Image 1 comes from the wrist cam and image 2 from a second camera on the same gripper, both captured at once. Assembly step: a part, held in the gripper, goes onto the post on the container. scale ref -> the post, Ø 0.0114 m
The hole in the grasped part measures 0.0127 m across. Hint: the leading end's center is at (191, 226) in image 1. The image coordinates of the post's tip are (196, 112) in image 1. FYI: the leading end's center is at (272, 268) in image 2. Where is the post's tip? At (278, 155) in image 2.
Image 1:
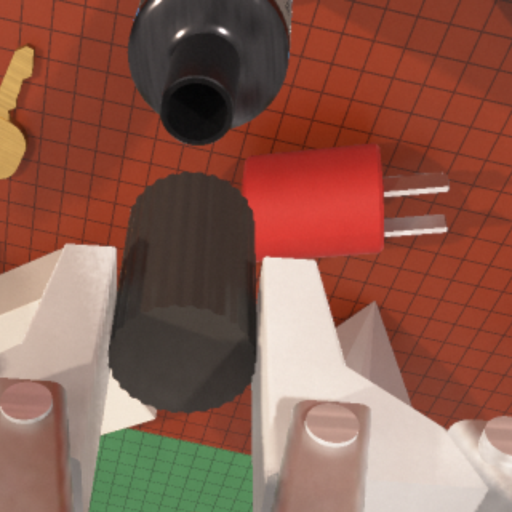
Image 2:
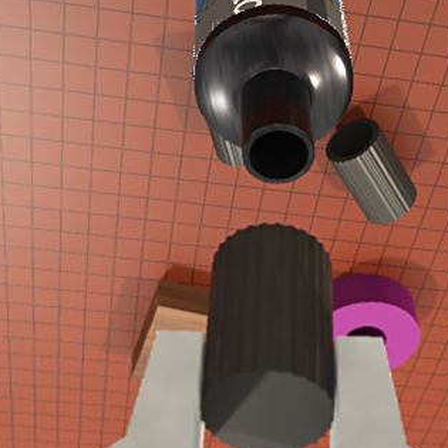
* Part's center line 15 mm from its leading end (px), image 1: (186, 301)
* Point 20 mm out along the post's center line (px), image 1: (182, 185)
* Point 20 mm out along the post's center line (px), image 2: (284, 242)
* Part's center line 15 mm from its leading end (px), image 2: (269, 349)
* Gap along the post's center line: 27.0 mm
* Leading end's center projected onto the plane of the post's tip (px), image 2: (265, 147)
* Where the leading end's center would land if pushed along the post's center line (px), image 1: (209, 123)

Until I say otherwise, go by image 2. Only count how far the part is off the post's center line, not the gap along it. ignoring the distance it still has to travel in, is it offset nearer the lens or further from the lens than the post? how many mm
nearer the lens, 1.7 mm

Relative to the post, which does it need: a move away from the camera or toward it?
away

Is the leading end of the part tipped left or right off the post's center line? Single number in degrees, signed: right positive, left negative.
+3

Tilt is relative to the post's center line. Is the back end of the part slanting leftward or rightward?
It slants leftward.

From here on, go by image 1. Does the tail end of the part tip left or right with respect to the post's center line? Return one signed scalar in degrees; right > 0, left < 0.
+3

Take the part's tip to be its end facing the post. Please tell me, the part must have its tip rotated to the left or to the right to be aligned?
To the right.

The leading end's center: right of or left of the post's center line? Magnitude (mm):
Right, 2.2 mm

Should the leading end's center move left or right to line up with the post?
Left
